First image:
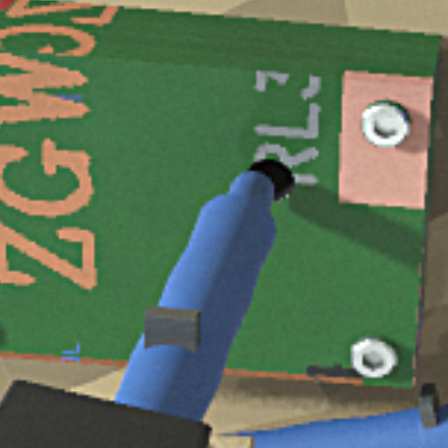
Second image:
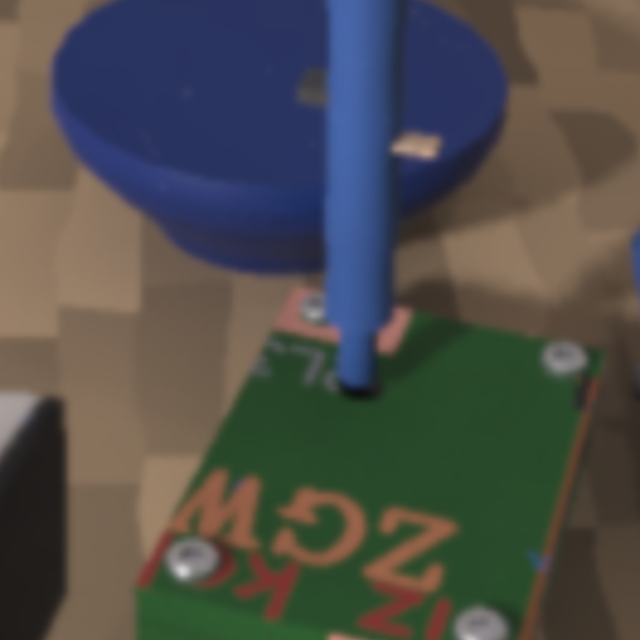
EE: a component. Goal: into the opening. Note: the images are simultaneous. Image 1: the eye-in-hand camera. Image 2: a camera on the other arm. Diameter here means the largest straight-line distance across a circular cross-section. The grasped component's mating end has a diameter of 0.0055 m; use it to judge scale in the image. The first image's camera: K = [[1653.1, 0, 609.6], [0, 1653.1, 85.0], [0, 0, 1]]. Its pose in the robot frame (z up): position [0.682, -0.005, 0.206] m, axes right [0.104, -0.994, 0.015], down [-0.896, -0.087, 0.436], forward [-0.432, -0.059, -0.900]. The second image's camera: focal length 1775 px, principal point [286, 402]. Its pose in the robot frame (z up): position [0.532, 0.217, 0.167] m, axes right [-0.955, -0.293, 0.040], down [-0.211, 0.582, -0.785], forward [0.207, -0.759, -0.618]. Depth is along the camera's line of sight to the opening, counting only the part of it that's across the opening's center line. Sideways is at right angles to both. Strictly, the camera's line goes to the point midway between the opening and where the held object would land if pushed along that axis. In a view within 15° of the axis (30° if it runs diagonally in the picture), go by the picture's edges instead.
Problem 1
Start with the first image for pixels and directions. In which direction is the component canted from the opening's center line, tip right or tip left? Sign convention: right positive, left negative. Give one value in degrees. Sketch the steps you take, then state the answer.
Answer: Tip at [253, 189]
30 mm back along its center line: [200, 312]
If it were straight, that would be at [206, 321]
The difference has a component of 7.9 px left
At about 9.07 px/mm, that's 7.9 / 9.07 = 0.9 mm
Its back end leans asin(0.9 / 30) = 2° that way, so its tip points right
Answer: 2
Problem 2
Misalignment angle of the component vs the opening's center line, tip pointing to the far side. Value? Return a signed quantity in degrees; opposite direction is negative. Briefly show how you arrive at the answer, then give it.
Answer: If it were straight, the component would be seen about 31° from end-on
It's seen about 30° from end-on
Its back end leans 31 - 30 = 1° to the near side, so its tip points to the far side
Answer: 1
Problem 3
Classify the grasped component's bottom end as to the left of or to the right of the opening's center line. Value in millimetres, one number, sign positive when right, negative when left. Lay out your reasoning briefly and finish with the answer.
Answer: Tip at [253, 189], opening at [269, 180]
Gap along the axis ≈ 3.2 mm
Pushed straight in, it lands at [258, 177]
Its miss has a component of 12.1 px left
Scale that way ≈ 7.78 px/mm
Offset = 12.1 / 7.78 = 1.6 mm
Answer: -1.6
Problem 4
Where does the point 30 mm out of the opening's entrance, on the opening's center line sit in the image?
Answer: [225, 308]
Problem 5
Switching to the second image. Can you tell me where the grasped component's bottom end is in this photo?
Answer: [357, 374]
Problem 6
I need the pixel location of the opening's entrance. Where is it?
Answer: [361, 387]
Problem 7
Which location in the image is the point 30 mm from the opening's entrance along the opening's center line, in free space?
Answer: [376, 201]
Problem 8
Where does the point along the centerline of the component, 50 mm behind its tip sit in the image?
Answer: [367, 42]
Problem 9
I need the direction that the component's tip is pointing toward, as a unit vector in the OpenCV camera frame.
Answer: [0.00, 0.78, 0.62]
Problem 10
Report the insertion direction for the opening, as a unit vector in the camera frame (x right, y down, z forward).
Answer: [-0.04, 0.79, 0.62]
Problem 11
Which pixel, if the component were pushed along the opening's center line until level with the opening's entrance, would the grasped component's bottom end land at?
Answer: [356, 393]
